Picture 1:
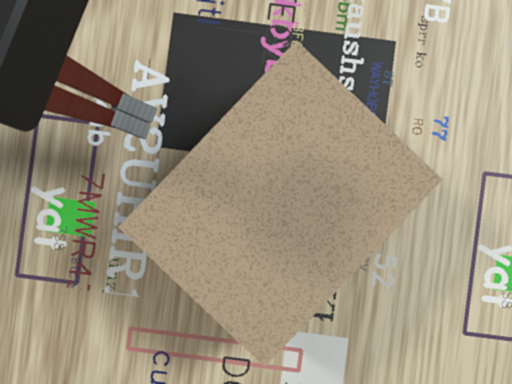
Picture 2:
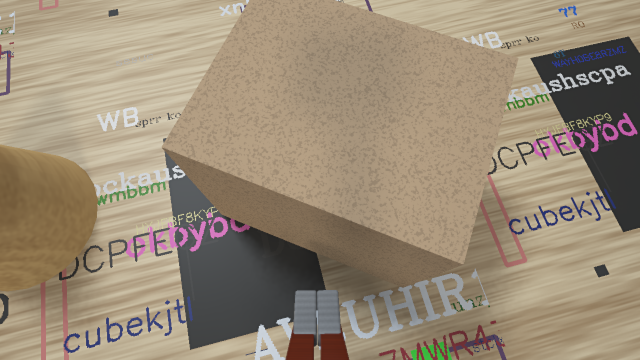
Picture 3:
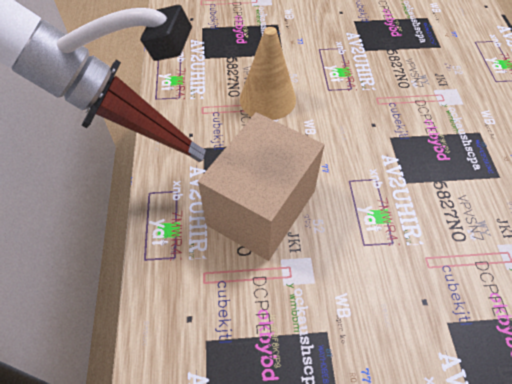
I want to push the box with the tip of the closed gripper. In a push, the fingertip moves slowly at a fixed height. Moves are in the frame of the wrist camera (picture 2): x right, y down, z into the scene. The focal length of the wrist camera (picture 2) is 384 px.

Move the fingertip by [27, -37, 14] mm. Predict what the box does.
It slides, and turns counterclockwise by about 15° (seen from above).

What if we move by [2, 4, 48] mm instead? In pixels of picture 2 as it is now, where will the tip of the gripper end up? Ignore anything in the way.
[322, 275]

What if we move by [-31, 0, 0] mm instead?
[234, 296]

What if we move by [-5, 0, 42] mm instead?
[306, 270]

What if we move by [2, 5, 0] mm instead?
[323, 310]

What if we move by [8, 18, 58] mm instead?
[333, 298]

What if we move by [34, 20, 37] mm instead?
[389, 314]

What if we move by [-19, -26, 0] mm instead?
[265, 228]
